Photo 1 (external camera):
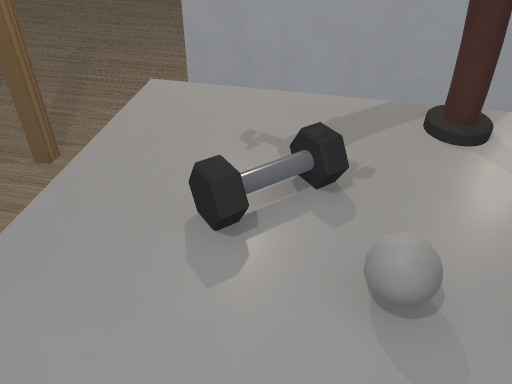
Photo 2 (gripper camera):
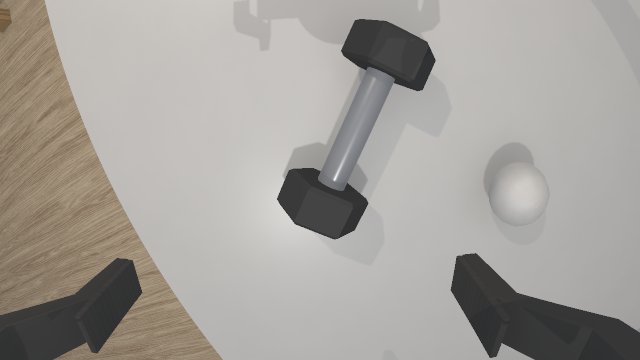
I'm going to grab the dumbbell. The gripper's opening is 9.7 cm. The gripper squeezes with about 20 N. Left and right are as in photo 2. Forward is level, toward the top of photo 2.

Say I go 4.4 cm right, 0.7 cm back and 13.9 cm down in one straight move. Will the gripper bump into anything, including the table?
No
